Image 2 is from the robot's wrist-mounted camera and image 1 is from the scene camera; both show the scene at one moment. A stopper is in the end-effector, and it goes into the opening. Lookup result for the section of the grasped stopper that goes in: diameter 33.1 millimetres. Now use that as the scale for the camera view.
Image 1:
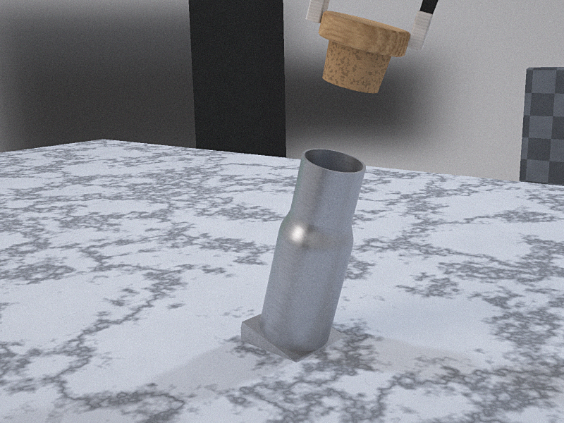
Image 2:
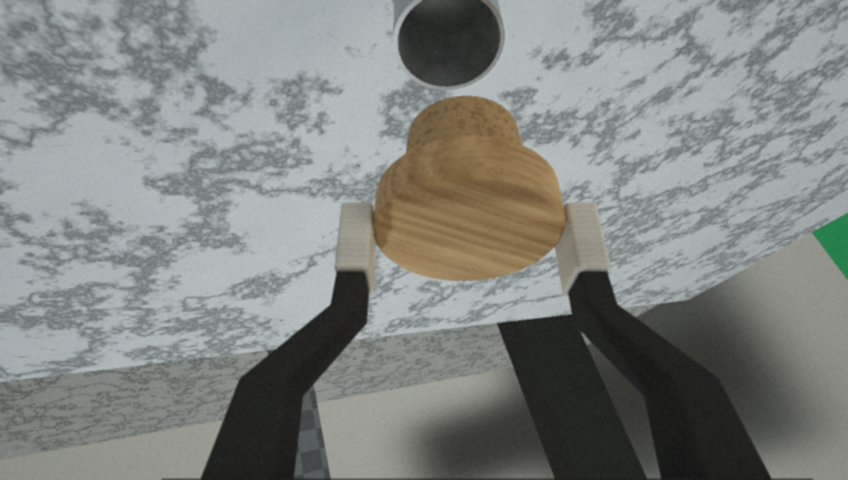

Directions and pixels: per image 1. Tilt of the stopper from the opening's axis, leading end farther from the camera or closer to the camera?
Closer
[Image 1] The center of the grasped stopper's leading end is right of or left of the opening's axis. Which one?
Left
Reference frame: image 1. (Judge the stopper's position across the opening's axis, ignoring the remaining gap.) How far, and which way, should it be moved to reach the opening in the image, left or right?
1.0 mm right
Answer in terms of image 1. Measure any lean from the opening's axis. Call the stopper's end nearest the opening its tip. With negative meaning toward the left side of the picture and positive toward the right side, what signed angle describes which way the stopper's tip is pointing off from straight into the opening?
-2.2°
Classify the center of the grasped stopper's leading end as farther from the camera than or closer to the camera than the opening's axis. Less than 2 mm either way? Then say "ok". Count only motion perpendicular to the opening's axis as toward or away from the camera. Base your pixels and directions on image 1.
Farther
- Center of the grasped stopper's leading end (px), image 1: (350, 84)
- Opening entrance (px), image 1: (334, 160)
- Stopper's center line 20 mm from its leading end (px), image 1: (360, 47)
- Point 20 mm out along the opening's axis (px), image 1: (342, 126)
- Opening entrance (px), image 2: (448, 43)
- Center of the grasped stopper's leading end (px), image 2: (462, 138)
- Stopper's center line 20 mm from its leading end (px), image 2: (465, 195)
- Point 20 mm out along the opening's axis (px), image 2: (453, 81)
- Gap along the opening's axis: 42.5 mm
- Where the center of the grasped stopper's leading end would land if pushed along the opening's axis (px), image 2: (452, 50)
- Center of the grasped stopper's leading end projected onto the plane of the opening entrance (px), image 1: (332, 158)
